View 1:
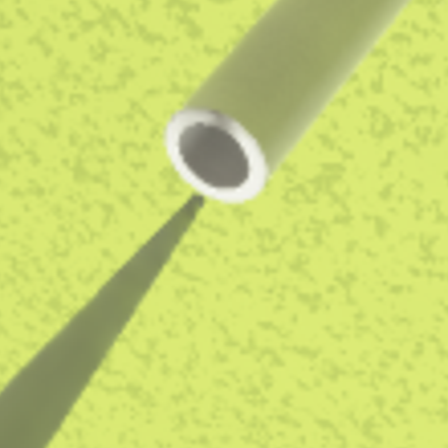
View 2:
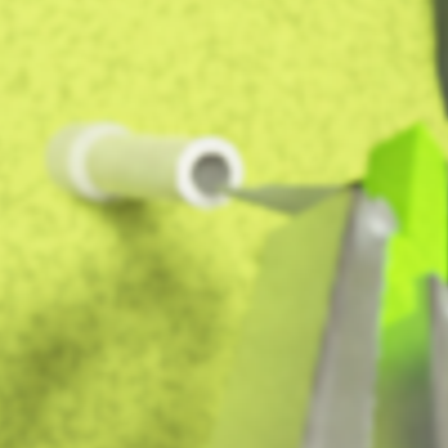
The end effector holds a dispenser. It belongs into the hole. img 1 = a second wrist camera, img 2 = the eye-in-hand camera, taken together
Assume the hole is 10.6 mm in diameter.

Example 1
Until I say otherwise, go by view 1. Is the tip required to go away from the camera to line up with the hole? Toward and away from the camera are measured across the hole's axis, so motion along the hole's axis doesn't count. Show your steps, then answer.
View 1: tip at [198, 199], hole at [213, 156]
View 2: tip at [220, 190], hole at [211, 173]
Let g be the gap along the axis, d the offset away from view 1's camera, and s the offset to the right in view 1
s ≈ 2.0 mm
In view 1 it looks 5.3 mm out along the axis: 0.73 g + 0.68 d = 5.3
In view 2 it looks 3.2 mm across the axis (down is positive): -0.98 d - 0.18 s = 3.2
Solving: g = 10.6 mm, d = -3.6 mm
So: yes

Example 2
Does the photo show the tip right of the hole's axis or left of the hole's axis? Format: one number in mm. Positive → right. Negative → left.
+2.0
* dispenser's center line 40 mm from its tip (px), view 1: [33, 406]
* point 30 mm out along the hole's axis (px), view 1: [96, 296]
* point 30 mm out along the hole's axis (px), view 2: [279, 181]
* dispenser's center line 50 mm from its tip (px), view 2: [346, 208]
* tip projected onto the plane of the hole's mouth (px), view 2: [198, 187]
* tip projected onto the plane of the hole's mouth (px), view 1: [237, 152]

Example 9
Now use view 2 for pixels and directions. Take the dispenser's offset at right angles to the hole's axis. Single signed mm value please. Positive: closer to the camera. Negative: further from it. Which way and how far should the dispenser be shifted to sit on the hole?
-2.5

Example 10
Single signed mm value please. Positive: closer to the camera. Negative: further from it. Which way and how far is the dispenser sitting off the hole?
2.5
